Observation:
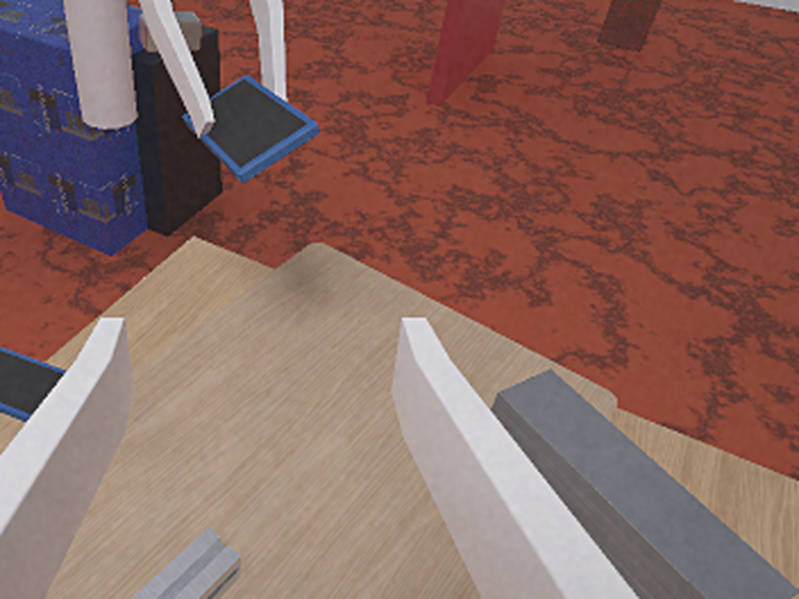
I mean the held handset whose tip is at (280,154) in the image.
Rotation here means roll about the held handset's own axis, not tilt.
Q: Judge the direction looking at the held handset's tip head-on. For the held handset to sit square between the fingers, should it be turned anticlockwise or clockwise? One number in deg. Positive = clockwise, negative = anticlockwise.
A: 28
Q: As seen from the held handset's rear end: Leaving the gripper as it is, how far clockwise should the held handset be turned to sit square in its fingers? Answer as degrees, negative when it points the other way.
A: -28
